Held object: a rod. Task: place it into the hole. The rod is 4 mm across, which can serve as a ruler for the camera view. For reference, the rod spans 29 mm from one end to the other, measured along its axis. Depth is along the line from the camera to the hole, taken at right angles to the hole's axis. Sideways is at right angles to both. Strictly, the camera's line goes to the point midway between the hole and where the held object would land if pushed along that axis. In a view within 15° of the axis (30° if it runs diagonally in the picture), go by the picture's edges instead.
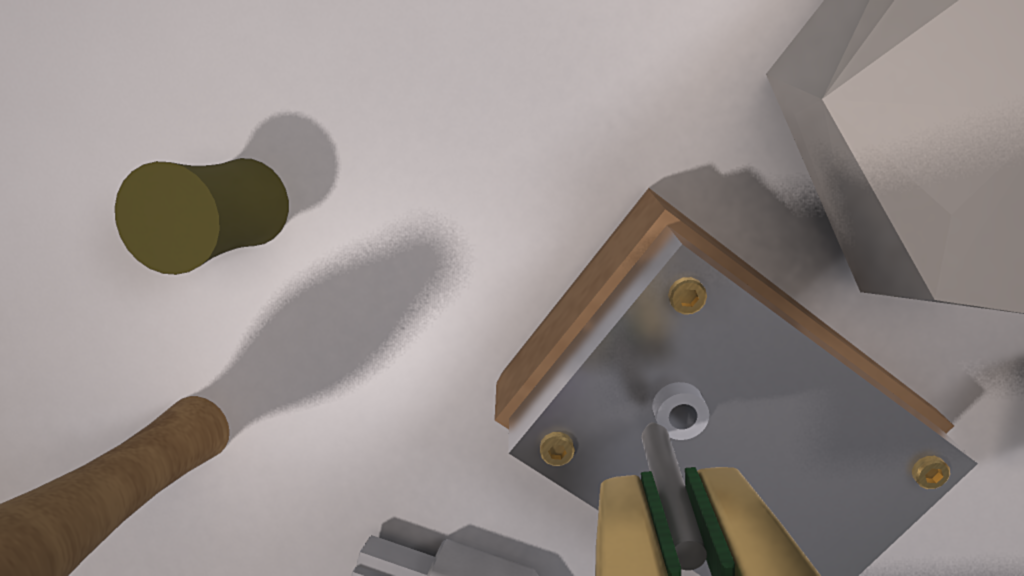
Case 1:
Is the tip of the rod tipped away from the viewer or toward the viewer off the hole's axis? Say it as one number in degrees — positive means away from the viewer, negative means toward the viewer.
1.2

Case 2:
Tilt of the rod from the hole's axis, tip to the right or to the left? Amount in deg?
right, 1.8°
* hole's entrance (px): [683, 416]
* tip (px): [652, 428]
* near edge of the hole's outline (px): [678, 405]
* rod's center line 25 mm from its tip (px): [682, 532]
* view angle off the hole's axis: 31.1°
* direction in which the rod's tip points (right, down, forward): [0.04, -0.32, 0.95]
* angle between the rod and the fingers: 2.6°
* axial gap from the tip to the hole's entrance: 1.1 mm
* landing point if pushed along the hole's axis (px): [651, 424]
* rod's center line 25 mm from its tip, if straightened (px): [689, 534]
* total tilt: 2.1°
